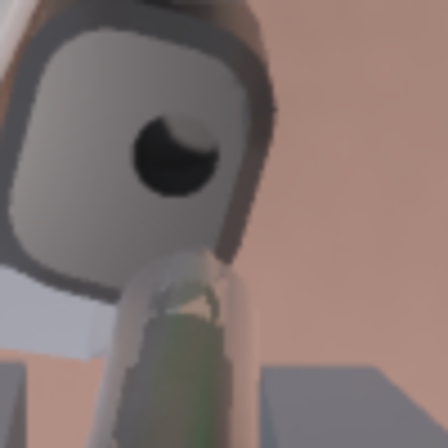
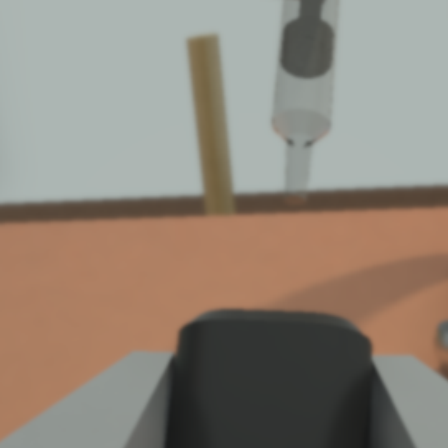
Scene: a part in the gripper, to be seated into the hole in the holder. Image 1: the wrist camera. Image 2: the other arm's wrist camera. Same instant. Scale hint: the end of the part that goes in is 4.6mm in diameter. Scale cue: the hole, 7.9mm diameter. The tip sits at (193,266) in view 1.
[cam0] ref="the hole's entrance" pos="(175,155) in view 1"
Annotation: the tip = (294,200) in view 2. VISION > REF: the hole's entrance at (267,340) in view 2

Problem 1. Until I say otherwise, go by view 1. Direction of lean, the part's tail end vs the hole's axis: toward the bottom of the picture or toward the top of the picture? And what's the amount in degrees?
0.0°
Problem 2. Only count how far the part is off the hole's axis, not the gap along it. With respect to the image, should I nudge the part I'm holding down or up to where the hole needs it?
up
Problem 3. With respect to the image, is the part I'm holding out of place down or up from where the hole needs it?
down
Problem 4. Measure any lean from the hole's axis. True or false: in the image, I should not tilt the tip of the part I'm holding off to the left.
False
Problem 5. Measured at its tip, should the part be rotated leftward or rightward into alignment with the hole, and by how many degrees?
Leftward, 2.1°
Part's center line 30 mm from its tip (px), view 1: (177,393)
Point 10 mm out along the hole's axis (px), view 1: (174,181)
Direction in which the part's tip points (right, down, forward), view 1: [0.08, -0.29, 0.95]
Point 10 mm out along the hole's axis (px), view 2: (271,280)
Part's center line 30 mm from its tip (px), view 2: (307,48)
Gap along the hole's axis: 0.0257 m
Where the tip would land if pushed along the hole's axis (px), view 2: (284,345)
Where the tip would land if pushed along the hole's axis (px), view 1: (193,188)
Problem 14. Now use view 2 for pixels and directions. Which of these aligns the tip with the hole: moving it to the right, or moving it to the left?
Left
